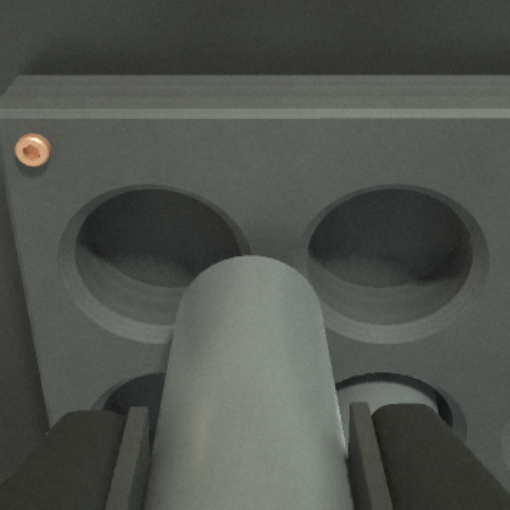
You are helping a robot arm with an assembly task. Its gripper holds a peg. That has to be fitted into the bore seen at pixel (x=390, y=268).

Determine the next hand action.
Swing the peg's back end 3.9° left and 10.9° farther from the camera, pivoting on its tip. Shift the peg 21 mm right and 3 mm closer to the camera. Then guide it straight in.

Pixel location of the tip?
x=249, y=322

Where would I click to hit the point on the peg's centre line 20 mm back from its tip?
x=249, y=411

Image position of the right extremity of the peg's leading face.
x=321, y=317

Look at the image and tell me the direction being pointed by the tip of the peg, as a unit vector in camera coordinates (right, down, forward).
[-0.06, -0.24, 0.97]

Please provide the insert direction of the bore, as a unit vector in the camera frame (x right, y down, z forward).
[0.00, -0.42, 0.91]

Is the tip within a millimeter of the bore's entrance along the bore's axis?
No

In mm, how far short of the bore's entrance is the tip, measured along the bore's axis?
7 mm

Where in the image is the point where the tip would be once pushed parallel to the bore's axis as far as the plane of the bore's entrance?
x=252, y=291

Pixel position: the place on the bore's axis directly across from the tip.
x=396, y=298

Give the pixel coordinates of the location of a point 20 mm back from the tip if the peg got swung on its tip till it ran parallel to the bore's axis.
x=240, y=438
